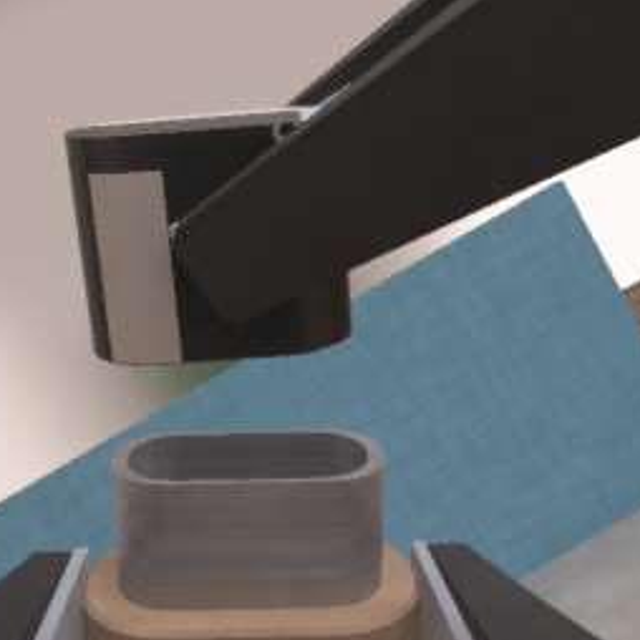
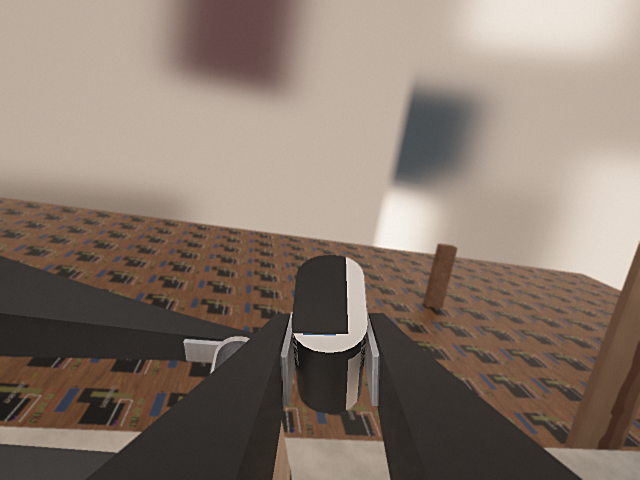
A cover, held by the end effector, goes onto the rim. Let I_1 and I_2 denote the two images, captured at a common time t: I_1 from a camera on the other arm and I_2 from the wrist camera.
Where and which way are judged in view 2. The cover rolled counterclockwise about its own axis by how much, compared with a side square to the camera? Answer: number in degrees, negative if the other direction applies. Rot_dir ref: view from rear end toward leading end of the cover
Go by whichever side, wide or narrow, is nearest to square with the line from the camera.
-1

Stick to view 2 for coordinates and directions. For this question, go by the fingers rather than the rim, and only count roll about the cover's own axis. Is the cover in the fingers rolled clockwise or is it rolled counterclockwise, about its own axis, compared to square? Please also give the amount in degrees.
1 degree clockwise

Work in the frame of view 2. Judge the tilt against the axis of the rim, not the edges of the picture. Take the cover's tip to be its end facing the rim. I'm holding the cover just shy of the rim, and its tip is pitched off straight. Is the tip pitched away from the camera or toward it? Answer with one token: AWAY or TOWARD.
TOWARD

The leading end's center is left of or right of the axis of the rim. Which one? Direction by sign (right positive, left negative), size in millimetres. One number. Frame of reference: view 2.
30

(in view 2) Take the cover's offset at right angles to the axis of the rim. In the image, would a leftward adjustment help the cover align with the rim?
Yes

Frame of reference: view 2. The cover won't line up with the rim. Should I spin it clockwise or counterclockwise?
Spin it 2° counterclockwise.
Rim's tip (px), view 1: (247, 455)
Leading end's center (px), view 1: (222, 338)
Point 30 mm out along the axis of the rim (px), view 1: (241, 162)
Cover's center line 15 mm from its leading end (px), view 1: (212, 224)
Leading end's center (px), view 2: (329, 360)
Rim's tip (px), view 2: (231, 376)
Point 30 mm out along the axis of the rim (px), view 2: (213, 315)
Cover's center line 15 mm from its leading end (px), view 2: (329, 328)
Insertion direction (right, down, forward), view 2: [0.01, 0.73, 0.68]
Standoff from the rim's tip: 3 mm
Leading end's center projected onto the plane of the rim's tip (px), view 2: (329, 366)
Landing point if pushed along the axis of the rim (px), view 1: (223, 364)
